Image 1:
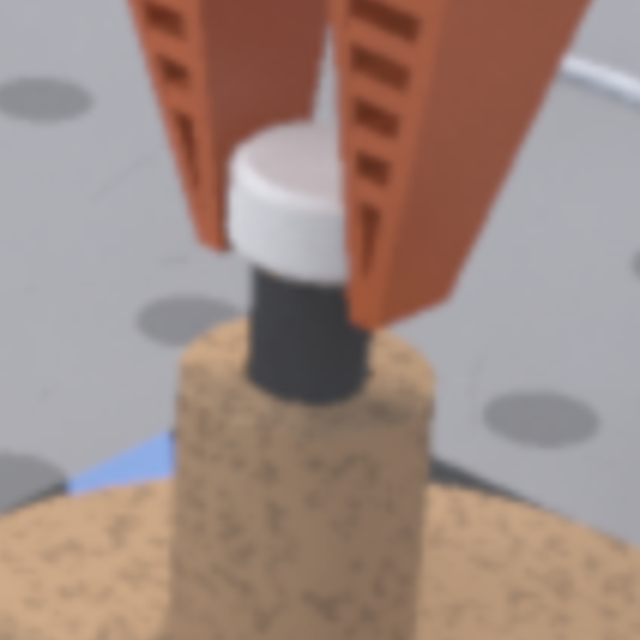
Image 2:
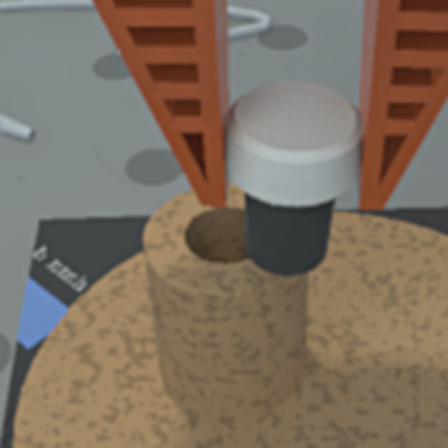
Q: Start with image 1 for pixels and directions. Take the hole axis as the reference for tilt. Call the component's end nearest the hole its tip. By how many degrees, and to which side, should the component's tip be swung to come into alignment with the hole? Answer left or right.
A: 2 degrees, right
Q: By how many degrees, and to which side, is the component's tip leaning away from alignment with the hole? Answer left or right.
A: 2 degrees, left
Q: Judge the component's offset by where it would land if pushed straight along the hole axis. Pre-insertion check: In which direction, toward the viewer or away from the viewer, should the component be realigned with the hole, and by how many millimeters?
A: Away from the viewer, 14 mm
